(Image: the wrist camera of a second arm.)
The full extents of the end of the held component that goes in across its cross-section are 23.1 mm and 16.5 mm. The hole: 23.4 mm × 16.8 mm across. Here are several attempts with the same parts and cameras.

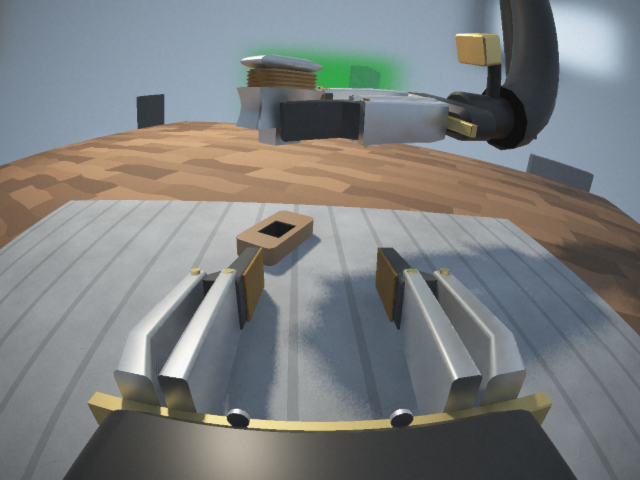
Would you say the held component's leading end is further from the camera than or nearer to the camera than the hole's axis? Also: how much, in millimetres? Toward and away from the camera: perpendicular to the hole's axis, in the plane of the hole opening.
2.3 mm further
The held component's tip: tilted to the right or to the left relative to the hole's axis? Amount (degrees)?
0 deg
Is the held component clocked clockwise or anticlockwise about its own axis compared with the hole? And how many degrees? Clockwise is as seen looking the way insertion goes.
14 deg clockwise
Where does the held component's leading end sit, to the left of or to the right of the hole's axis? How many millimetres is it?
0.2 mm left
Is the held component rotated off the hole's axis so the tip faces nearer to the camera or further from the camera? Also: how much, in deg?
0 deg
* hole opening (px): (277, 228)
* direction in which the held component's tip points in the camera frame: [-0.07, 0.89, 0.44]

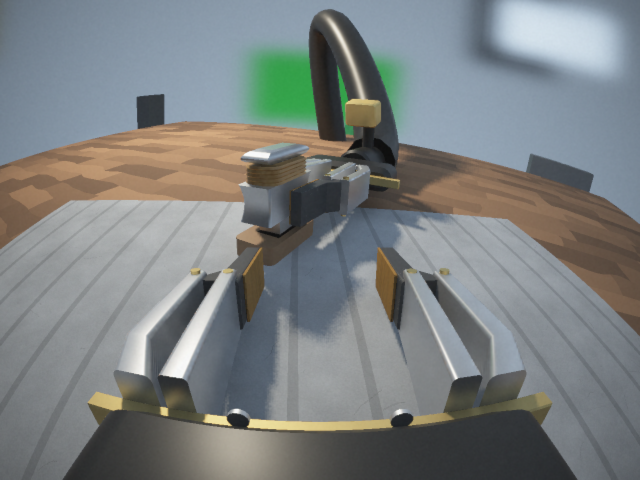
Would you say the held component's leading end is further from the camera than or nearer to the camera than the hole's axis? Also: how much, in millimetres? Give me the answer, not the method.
3.0 mm nearer
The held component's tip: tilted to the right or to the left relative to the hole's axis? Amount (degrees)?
2 deg right
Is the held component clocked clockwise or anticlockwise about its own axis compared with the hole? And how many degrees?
2 deg anticlockwise
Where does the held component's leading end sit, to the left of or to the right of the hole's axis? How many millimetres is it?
0.7 mm right
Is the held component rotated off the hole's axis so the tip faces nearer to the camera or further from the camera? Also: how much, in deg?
1 deg nearer
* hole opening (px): (277, 228)
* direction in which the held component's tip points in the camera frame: [-0.04, 0.90, 0.43]
